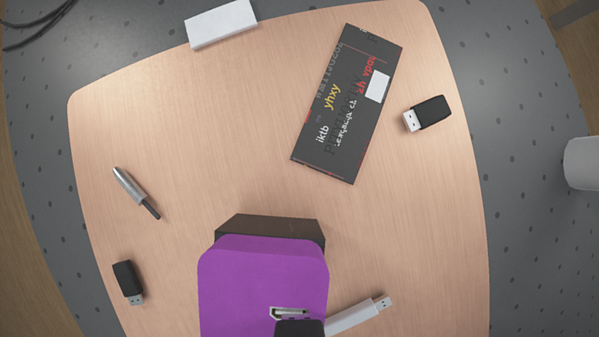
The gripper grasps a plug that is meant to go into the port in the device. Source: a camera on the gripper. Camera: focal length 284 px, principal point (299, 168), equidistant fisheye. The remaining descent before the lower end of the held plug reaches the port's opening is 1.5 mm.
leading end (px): (299, 317)
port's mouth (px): (288, 314)
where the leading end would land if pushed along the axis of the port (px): (299, 316)
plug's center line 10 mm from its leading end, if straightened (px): (300, 330)

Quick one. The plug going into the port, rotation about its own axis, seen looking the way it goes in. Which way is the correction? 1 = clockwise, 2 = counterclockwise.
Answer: 1

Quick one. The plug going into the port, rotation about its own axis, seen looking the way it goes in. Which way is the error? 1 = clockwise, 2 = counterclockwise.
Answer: 2

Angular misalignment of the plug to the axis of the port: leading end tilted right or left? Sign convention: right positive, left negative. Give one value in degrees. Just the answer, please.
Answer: 1

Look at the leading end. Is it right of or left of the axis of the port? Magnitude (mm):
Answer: right, 4.4 mm

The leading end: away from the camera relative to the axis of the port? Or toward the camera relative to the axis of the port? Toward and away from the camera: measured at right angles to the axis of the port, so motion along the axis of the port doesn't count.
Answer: away

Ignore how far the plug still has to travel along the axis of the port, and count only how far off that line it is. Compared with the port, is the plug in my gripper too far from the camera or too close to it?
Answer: It's too far from the camera.

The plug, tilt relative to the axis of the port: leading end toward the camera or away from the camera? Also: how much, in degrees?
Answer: away, 1°
